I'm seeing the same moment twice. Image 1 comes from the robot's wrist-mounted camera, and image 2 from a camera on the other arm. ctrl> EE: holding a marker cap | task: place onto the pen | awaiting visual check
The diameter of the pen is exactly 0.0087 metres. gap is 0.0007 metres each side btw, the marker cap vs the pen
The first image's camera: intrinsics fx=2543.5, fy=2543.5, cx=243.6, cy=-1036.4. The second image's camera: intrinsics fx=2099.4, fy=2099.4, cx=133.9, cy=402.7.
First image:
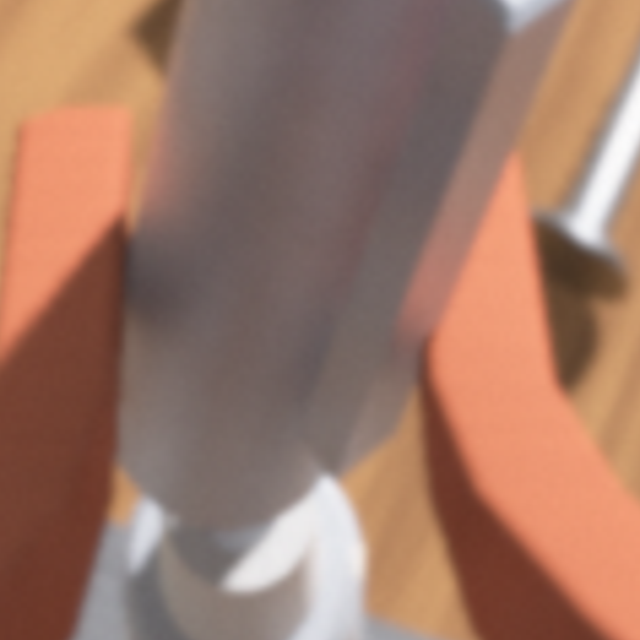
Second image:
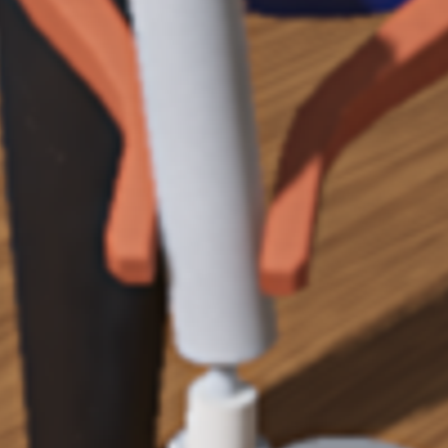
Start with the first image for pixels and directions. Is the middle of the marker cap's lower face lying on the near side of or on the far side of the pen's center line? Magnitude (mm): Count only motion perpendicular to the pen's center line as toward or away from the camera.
2.0 mm to the far side

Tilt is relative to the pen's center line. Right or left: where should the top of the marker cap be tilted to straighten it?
left

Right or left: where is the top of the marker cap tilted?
right
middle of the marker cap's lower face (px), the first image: [222, 395]
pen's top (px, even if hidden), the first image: [237, 458]
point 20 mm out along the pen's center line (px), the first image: [230, 277]
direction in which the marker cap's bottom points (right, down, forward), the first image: [-0.13, 0.77, 0.63]
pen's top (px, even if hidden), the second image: [224, 352]
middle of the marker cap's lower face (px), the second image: [228, 341]
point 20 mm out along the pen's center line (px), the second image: [230, 203]
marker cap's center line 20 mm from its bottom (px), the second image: [210, 190]
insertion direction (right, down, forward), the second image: [-0.02, 0.86, 0.50]
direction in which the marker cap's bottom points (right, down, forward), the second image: [0.13, 0.87, 0.48]
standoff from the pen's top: 2.6 mm
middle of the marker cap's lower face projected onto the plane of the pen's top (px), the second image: [227, 360]
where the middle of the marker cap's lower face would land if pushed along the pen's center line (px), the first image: [223, 417]

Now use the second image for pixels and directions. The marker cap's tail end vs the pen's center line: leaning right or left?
left
